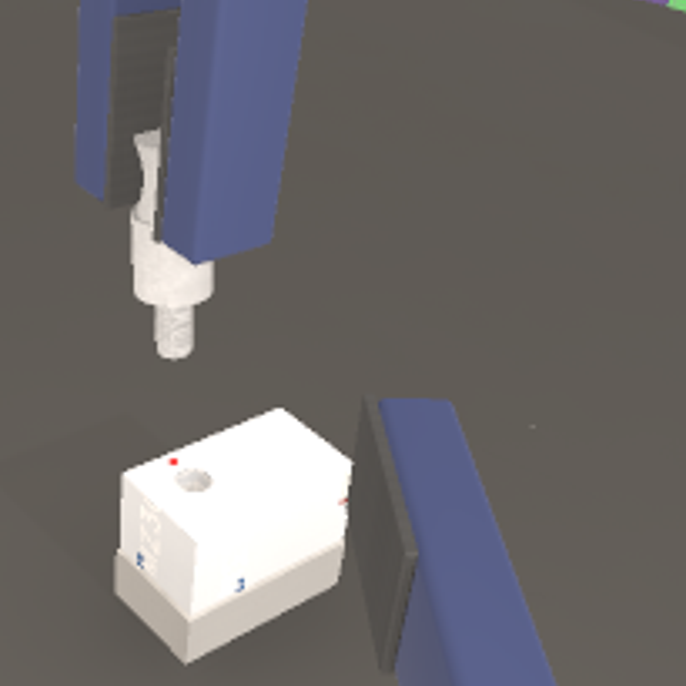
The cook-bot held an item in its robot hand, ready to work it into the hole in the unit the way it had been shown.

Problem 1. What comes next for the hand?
Tilt the item's back end 4 degrees right and 5 degrees towards the camera, pivoting on its tip. Move the item 6 mm right and 10 mm towards the camera. Then guide it straight in.
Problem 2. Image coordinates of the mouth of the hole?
x=193, y=480
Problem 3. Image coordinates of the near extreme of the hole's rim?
x=192, y=492
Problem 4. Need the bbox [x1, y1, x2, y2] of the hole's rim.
[174, 468, 212, 492]
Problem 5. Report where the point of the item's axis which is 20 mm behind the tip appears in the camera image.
x=172, y=252
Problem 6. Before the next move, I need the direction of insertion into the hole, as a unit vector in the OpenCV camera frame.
[-0.08, 0.73, 0.68]
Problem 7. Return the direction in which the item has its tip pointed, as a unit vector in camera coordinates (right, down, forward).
[0.00, 0.79, 0.62]
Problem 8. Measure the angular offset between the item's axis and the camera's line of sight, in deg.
62 degrees
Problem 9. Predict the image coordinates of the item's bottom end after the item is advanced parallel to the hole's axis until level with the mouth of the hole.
x=168, y=448
